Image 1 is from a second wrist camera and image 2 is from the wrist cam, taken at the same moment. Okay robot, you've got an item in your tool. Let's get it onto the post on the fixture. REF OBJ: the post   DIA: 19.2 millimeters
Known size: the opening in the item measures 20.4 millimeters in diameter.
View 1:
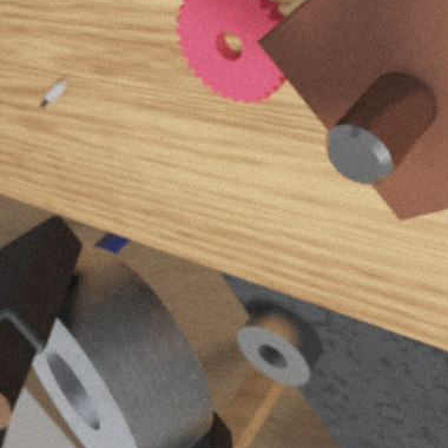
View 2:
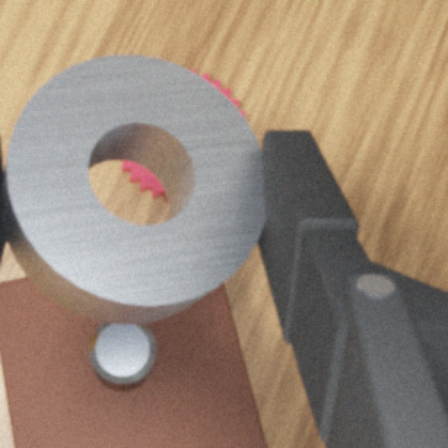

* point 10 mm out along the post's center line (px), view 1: (332, 184)
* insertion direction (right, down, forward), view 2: [-0.01, 0.33, 0.94]

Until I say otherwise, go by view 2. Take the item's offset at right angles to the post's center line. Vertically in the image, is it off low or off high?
High

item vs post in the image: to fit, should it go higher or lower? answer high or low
low
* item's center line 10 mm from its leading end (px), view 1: (103, 366)
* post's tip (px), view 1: (353, 160)
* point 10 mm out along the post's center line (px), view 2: (122, 343)
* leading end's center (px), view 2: (121, 205)

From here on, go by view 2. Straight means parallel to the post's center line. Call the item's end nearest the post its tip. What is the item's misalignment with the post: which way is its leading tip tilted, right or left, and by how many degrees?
Left, 13 degrees
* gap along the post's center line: 66.7 mm
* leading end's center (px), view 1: (139, 340)
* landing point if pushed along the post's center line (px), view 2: (122, 280)
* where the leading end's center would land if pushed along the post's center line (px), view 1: (298, 167)

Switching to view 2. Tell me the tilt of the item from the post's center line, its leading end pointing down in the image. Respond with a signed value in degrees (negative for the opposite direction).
1
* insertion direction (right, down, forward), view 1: [0.63, -0.61, 0.47]
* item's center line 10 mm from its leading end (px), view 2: (132, 188)
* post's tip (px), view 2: (122, 348)

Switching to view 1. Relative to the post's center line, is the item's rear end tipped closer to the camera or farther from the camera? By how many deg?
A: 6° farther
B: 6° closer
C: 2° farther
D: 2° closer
B

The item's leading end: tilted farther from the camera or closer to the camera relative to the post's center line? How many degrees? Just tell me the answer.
6° farther

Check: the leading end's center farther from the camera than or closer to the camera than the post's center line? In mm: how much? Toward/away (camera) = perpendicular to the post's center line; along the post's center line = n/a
17.3 mm farther

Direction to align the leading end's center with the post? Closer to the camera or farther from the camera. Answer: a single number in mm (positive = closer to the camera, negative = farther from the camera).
17.3

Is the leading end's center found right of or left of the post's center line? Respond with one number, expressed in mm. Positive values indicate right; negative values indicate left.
-9.7

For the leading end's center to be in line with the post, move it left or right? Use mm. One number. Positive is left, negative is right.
-9.7
